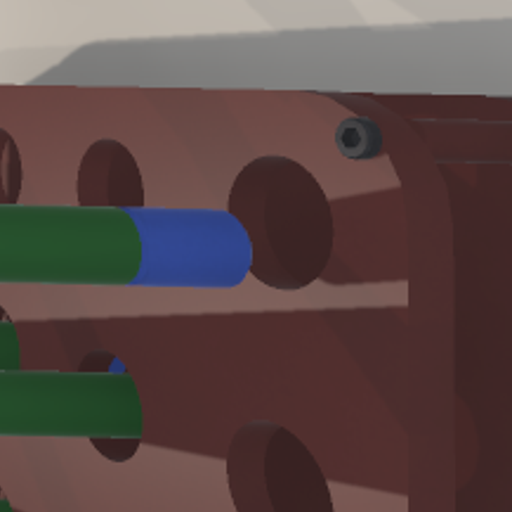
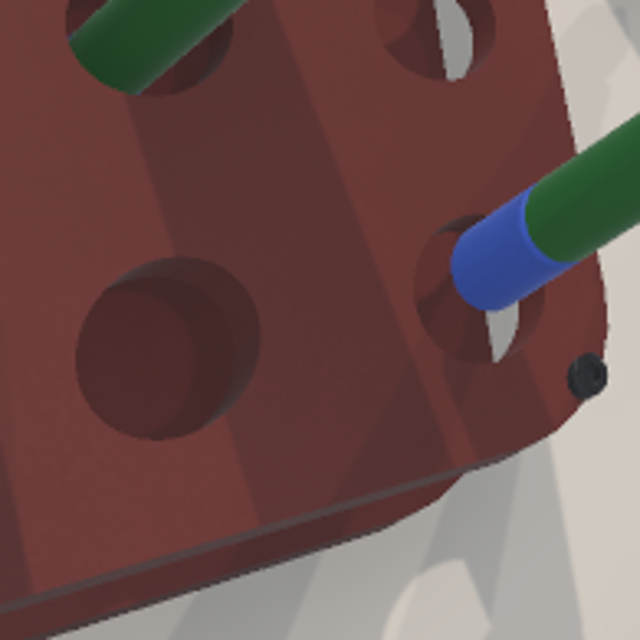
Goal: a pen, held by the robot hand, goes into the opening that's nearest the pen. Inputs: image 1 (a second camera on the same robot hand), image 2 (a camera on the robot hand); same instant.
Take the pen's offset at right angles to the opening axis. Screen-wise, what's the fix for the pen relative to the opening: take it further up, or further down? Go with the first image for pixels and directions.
Take it further up on the screen.
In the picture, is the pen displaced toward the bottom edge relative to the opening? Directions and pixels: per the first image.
Yes
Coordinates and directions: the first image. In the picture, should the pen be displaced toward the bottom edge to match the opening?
No
